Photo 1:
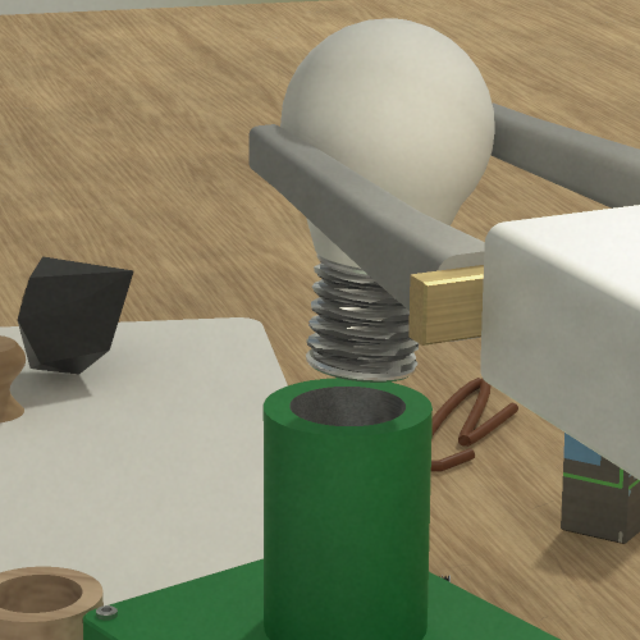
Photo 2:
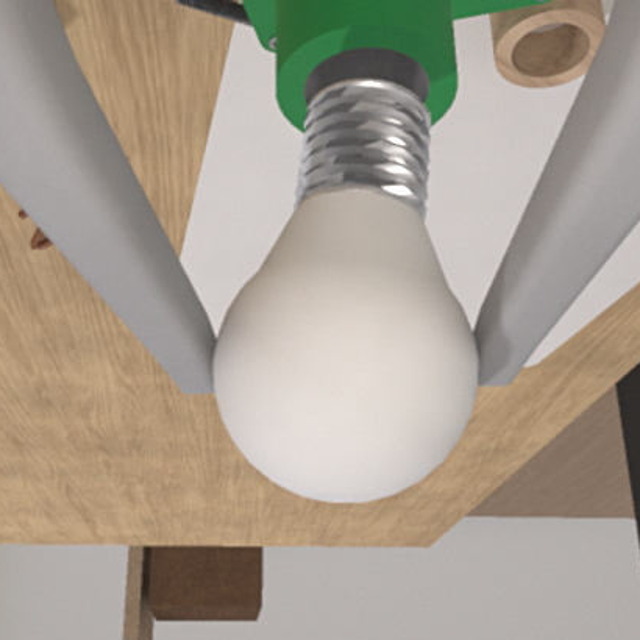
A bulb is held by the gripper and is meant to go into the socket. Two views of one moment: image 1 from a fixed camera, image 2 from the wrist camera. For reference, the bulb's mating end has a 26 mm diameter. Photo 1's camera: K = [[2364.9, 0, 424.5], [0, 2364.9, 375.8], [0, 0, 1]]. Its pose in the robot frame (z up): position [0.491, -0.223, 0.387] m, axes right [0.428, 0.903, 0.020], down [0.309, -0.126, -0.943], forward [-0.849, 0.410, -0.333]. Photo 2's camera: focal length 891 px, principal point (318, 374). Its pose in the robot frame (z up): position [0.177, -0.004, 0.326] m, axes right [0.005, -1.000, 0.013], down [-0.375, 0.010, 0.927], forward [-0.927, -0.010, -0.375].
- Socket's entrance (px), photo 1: (347, 405)
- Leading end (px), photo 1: (360, 366)
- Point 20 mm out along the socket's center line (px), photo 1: (348, 323)
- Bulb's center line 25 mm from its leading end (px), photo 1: (372, 259)
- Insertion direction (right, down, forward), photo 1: [-0.02, 0.94, 0.33]
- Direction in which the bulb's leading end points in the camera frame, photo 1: [-0.12, 0.95, 0.28]
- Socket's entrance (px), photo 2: (366, 92)
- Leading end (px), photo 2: (368, 118)
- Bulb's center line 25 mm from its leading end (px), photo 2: (358, 224)
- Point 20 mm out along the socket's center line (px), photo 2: (369, 170)
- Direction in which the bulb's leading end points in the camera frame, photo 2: [0.10, -0.92, 0.37]
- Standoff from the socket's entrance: 11 mm
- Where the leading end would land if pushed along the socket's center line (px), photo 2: (366, 72)
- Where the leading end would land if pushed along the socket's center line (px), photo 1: (359, 414)
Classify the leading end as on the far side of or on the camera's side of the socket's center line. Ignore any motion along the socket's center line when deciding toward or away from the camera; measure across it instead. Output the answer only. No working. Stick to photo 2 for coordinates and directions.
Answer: Camera's side
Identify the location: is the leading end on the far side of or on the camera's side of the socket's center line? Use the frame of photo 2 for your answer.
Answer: Camera's side
